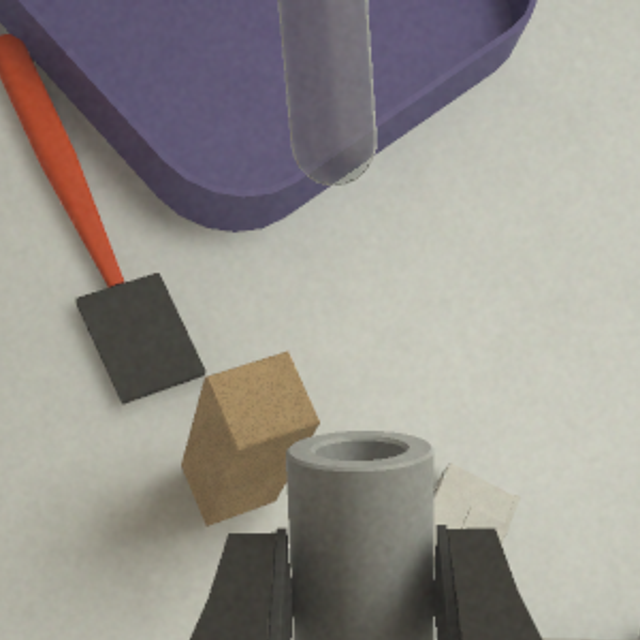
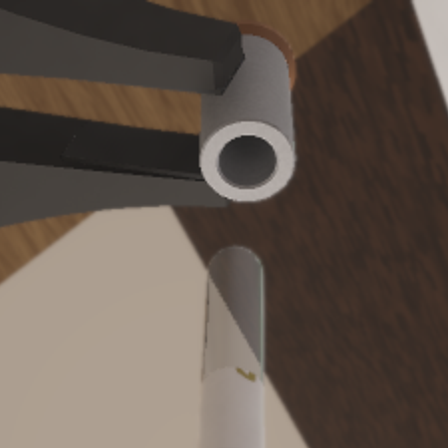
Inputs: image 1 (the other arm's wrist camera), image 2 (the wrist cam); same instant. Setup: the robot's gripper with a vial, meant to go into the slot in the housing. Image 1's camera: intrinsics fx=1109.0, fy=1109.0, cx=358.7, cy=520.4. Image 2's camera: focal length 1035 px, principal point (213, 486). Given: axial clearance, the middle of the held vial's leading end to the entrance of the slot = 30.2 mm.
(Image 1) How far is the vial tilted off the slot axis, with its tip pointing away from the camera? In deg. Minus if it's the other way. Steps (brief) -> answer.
If it were straight, the vial would be seen about 88° from end-on
It's seen about 87° from end-on
Its back end leans 88 - 87 = 1° toward the camera, so its tip points away from the camera
Final answer: 1
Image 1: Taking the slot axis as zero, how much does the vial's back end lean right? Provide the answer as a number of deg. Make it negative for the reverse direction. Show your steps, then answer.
Tip at (337, 185)
10 mm back along its center line: (329, 86)
If it were straight, that would be at (334, 86)
The difference has a component of 5.2 px left
At about 9.45 px/mm, that's 5.2 / 9.45 = 0.6 mm
Its back end leans asin(0.6 / 10) = 3° that way, so its tip points right
Final answer: -3
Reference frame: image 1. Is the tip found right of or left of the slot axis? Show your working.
Tip at (337, 185), slot at (359, 447)
Gap along the axis ≈ 30.2 mm
Pushed straight in, it lands at (344, 453)
Its miss has a component of 15.6 px left
Scale that way ≈ 8.45 px/mm
Offset = 15.6 / 8.45 = 1.8 mm
Final answer: left
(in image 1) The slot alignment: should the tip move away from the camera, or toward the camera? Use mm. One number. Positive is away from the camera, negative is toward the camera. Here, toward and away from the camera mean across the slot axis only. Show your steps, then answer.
Image 1: tip at (337, 185), slot at (359, 447)
Image 2: tip at (235, 258), slot at (247, 162)
Let g be the gap along the axis, d the offset away from image 1's camera, and s the offset to the right in image 1
s ≈ -1.8 mm
In image 1 it looks 28.6 mm out along the axis: 0.97 g + 0.25 d = 28.6
In image 2 it looks -2.4 mm across the axis (right is positive): 1.0 d + 0.05 s = -2.4
Solving: g = 30.1 mm, d = -2.3 mm
Final answer: 2.3
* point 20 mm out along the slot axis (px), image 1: (356, 277)
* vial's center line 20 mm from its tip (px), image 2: (233, 336)
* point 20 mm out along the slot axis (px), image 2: (249, 229)
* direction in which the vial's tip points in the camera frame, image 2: [0.03, -0.74, 0.67]
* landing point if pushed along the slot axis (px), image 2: (234, 154)
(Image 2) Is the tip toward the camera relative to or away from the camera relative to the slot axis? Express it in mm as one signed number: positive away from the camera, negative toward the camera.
-1.7
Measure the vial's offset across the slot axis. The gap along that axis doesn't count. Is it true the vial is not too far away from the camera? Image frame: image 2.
Yes
